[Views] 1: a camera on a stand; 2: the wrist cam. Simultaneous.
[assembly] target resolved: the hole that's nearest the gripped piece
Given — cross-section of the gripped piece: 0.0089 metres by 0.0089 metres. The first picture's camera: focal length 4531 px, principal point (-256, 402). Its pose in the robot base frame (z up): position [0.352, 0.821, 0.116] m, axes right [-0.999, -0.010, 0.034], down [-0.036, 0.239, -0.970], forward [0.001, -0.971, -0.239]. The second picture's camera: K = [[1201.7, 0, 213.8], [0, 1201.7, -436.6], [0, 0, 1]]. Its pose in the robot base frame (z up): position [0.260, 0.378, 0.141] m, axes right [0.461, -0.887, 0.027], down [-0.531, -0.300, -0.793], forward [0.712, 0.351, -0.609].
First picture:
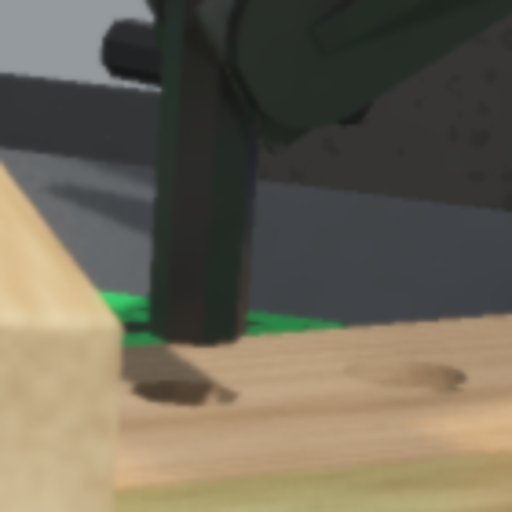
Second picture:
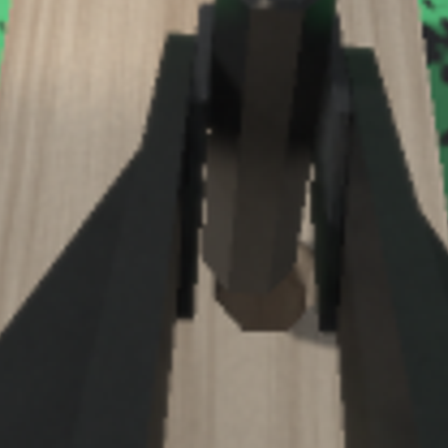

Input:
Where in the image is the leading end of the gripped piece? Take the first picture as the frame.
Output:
(196, 337)

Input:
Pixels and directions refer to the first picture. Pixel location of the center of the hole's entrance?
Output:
(184, 393)

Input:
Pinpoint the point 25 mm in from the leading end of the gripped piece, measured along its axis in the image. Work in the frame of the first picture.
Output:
(211, 80)

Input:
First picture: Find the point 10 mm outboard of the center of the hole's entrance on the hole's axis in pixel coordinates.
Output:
(190, 292)

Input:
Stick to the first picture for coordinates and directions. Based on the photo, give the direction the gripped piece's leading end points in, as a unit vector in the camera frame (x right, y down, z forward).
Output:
[-0.03, 0.97, 0.24]

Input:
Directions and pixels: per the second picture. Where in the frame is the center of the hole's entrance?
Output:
(263, 274)

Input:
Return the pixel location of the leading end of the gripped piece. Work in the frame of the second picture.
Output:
(249, 245)

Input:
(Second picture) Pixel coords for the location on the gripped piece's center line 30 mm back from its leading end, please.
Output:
(265, 80)

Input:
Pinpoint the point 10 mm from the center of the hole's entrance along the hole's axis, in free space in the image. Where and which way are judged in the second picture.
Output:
(269, 228)

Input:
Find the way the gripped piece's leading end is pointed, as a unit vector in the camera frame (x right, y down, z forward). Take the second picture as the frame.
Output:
[-0.03, 0.79, 0.61]

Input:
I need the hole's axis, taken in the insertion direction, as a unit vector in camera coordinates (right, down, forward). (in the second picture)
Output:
[-0.03, 0.79, 0.61]

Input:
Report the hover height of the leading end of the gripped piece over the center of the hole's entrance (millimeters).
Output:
6 mm

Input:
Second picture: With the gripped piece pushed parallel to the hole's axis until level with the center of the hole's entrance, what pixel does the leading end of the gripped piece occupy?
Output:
(246, 272)

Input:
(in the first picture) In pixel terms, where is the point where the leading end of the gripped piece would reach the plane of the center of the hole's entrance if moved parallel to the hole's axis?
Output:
(192, 397)

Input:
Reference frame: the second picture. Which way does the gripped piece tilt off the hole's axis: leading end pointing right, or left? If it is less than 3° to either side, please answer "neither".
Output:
neither

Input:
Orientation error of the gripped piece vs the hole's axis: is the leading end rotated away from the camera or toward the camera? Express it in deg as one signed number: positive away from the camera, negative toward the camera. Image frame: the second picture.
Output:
0

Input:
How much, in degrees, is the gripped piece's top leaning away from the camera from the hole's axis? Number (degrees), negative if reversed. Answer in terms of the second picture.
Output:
0
